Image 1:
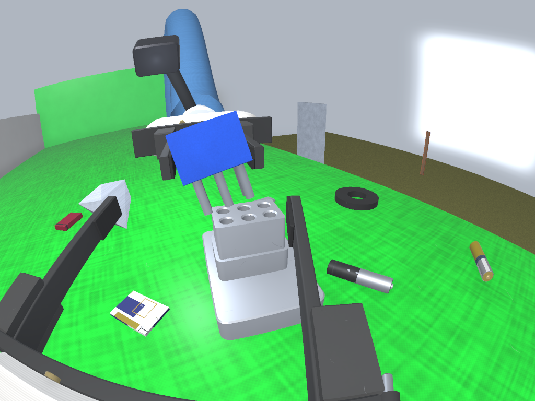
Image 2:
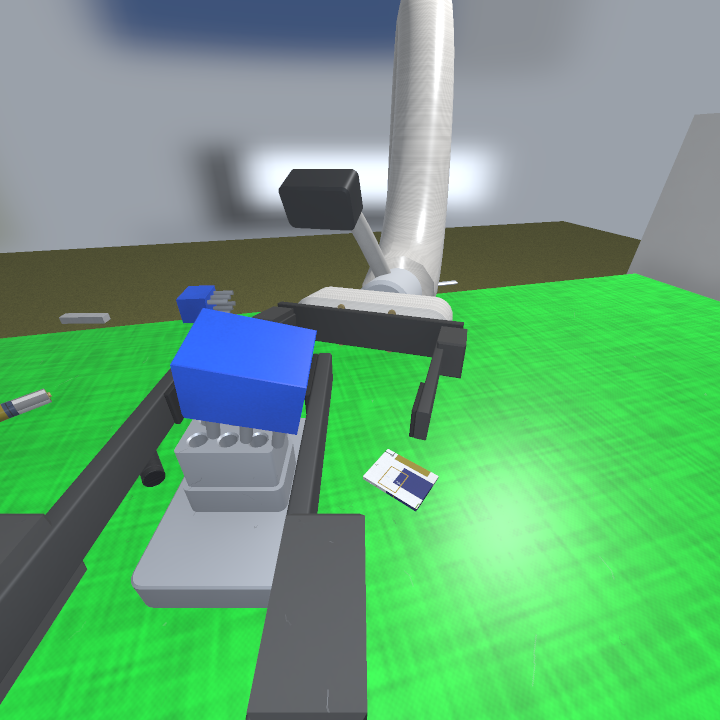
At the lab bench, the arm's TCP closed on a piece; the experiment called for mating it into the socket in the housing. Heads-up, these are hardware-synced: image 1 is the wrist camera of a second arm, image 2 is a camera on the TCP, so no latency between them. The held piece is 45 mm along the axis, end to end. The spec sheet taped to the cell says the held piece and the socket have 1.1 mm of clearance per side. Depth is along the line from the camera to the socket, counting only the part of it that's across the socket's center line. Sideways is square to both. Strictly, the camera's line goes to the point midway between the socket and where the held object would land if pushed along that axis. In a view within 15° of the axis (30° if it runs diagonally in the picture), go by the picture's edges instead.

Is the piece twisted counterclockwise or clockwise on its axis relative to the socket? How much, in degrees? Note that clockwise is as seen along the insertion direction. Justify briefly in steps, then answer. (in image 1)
Across its tip, its midline runs from [205, 212] to [251, 194]
Matched to the socket, that would run from [205, 212] to [251, 194]
So it's rolled about 0°
Final answer: 0 degrees
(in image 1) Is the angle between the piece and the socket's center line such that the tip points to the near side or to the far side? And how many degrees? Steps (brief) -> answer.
If it were straight, the piece would be seen about 65° from end-on
It's seen about 78° from end-on
Its upper end leans 78 - 65 = 13° to the far side, so its tip points to the near side
Final answer: Near side, 13 degrees
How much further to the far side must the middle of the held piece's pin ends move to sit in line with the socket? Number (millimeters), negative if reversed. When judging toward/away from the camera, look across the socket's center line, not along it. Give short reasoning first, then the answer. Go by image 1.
Image 1: tip at [228, 203], socket at [246, 212]
Image 2: tip at [250, 425], socket at [232, 429]
Let g be the gap along the axis, d the offset away from image 1's camera, and s the offset to the right in image 1
s ≈ -9.5 mm
In image 1 it looks 5.3 mm out along the axis: 0.89 g + 0.45 d + 0.02 s = 5.3
In image 2 it looks -0.6 mm out along the axis: 0.76 g - 0.52 d + 0.38 s = -0.6
Solving: g = 5.2 mm, d = 1.9 mm
Final answer: -1.9
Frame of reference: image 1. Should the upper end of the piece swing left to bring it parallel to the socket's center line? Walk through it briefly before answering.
Tip at [228, 203]
30 mm back along its center line: [209, 152]
If it were straight, that would be at [224, 150]
The difference has a component of 15.5 px left
At about 1.89 px/mm, that's 15.5 / 1.89 = 8.2 mm
Its upper end leans asin(8.2 / 30) = 16° that way, so its tip points right
Final answer: No
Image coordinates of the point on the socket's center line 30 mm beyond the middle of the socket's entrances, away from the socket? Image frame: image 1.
[243, 160]
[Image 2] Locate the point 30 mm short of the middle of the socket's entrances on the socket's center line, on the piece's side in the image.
[216, 368]
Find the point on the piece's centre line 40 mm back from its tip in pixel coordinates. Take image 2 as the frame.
[251, 357]
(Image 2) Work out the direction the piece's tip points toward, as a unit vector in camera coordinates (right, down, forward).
[-0.24, 0.67, 0.70]
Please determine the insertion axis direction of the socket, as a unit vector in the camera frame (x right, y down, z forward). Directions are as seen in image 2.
[0.00, 0.85, 0.53]
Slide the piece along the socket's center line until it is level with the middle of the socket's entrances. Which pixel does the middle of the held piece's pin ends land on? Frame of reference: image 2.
[252, 434]
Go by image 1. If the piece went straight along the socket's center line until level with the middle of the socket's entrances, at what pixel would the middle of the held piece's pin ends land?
[229, 211]
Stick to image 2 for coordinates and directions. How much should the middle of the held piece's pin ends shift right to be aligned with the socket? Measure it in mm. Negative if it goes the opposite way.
-6.8
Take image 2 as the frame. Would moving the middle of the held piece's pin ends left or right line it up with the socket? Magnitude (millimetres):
Left, 6.8 mm
